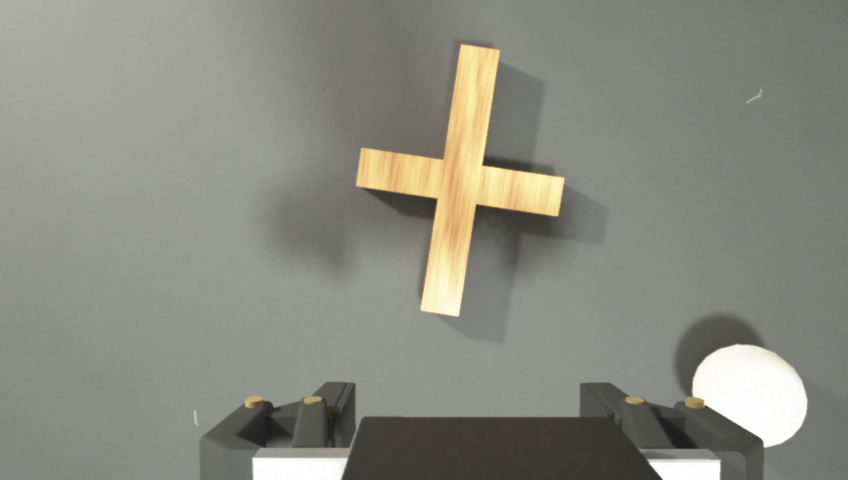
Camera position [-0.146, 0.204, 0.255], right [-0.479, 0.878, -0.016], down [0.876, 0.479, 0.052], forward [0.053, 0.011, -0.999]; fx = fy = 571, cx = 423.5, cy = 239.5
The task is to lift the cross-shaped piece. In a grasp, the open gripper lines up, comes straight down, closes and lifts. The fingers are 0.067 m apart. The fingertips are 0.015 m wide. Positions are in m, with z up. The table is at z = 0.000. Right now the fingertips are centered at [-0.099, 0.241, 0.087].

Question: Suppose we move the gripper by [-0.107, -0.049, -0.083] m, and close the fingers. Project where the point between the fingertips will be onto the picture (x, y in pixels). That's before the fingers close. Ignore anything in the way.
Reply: [475, 74]

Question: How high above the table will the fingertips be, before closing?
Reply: 0.004 m

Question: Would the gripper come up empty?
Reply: No
